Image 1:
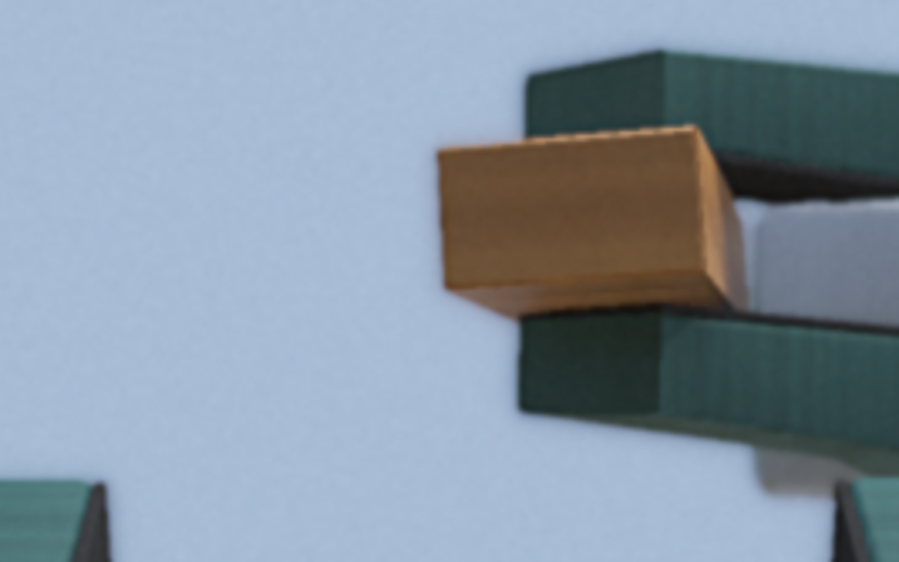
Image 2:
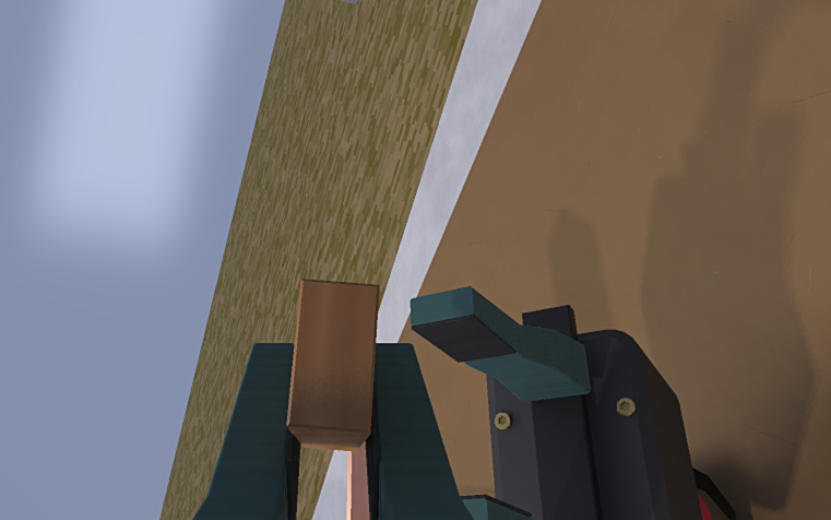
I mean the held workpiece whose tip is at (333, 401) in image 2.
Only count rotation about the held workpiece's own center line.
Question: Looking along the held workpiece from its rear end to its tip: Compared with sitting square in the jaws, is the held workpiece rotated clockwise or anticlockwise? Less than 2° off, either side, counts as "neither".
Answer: clockwise
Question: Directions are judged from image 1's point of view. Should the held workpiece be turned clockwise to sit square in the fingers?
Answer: yes
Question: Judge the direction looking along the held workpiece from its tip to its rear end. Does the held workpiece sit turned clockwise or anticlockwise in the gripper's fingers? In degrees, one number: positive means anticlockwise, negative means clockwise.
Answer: +5
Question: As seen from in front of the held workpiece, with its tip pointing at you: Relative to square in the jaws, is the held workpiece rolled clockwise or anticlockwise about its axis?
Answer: anticlockwise
